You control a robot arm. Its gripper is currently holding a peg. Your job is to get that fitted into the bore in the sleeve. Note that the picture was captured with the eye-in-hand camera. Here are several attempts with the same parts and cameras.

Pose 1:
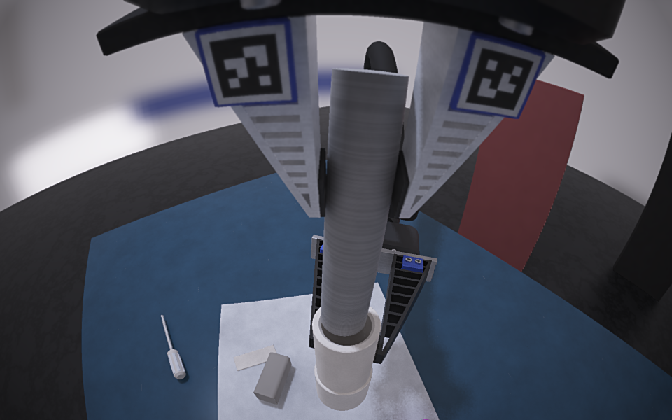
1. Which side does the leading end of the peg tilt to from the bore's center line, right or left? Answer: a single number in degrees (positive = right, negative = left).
-3
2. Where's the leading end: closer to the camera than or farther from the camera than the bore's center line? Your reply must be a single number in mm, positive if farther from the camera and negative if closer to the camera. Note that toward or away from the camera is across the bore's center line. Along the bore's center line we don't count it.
2.2
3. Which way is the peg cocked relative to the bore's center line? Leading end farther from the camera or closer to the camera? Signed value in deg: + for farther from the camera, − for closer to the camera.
0

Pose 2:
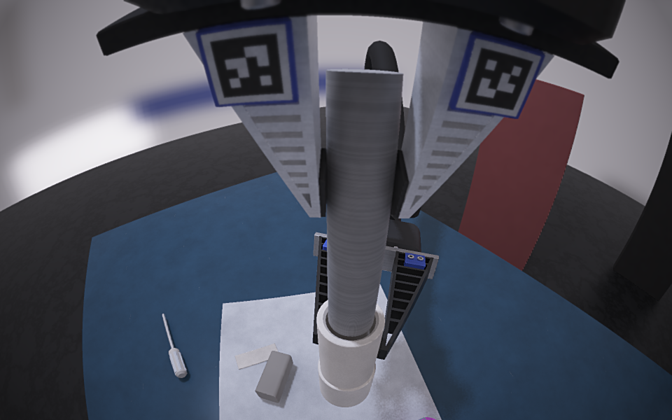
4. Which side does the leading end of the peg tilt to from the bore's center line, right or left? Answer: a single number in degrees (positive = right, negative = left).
0
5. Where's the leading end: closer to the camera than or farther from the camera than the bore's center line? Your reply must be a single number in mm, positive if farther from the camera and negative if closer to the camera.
0.0
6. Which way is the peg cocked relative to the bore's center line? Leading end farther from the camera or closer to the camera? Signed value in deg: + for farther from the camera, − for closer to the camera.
0

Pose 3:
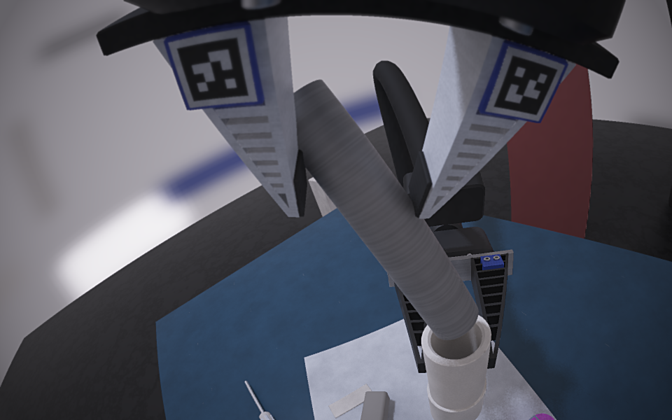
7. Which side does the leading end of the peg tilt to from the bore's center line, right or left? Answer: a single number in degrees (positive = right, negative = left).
21
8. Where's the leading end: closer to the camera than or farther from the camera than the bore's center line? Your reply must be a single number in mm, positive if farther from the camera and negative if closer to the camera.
0.3
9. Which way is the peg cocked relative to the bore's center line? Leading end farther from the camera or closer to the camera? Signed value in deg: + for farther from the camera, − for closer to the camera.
-2

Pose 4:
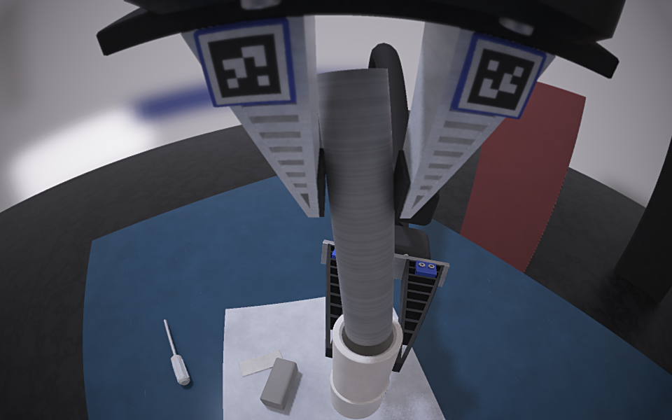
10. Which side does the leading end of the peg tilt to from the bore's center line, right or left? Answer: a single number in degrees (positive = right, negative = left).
7
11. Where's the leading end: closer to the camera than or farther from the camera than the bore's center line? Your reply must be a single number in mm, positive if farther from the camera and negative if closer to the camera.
1.9
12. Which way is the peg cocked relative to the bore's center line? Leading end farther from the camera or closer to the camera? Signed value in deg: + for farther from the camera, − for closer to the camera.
-4
